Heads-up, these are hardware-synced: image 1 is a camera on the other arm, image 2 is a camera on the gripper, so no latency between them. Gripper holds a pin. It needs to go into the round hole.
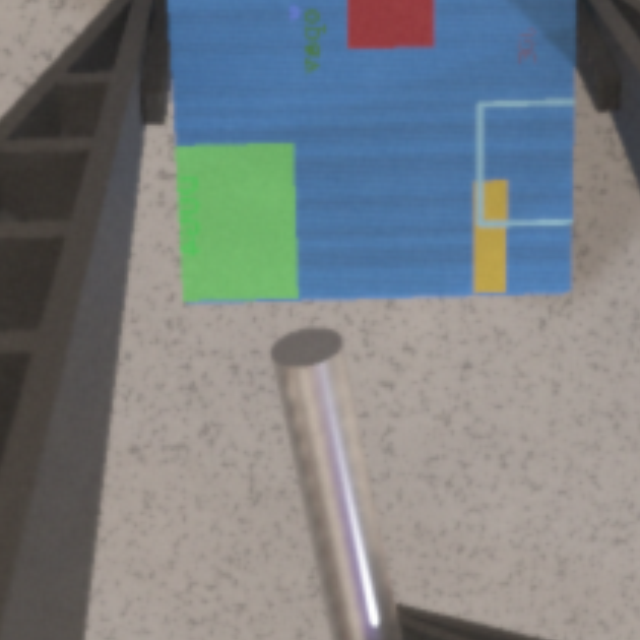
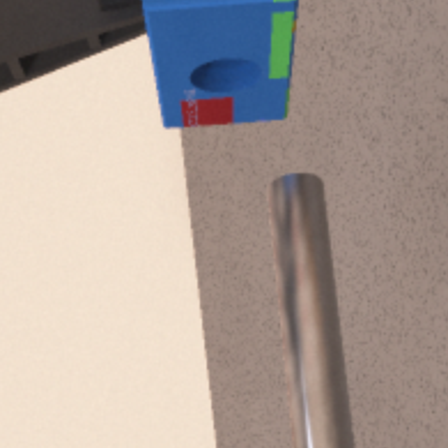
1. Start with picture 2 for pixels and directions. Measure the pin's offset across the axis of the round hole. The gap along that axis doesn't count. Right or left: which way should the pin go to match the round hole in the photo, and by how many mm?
Left, 9.6 mm
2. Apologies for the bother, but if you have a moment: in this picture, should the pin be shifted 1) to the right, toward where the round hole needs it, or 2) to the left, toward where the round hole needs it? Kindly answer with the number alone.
2
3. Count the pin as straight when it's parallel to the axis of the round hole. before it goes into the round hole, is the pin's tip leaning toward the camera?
no
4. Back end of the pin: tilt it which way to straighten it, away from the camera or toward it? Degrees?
Away from the camera, 9°
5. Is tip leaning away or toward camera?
away
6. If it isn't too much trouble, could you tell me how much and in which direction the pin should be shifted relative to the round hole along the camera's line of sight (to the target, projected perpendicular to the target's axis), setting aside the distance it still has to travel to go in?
6.5 mm toward the camera
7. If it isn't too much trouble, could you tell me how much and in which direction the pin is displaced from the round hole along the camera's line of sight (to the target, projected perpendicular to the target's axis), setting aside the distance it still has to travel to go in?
6.5 mm away from the camera
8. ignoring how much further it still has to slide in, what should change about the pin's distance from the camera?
make it closer
